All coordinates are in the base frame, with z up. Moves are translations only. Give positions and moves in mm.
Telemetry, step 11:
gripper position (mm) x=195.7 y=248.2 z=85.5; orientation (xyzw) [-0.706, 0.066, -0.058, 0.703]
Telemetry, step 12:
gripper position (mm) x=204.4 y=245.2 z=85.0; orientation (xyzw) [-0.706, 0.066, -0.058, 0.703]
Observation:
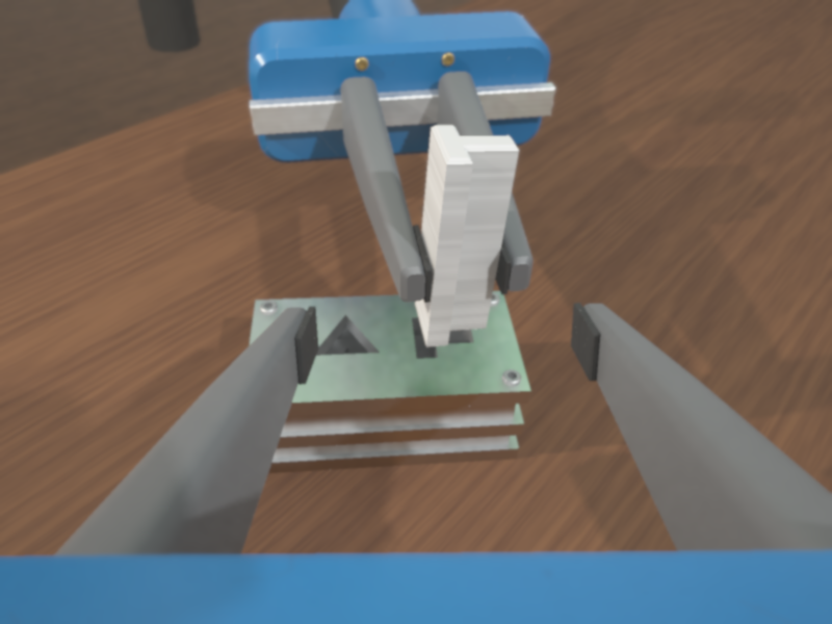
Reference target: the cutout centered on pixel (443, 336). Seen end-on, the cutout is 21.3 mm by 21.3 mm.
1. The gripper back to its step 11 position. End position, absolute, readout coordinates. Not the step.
x=195.7 y=248.2 z=85.5

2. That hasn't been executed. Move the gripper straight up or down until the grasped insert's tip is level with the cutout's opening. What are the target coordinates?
x=204.4 y=245.2 z=62.9

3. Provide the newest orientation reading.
[-0.706, 0.066, -0.058, 0.703]
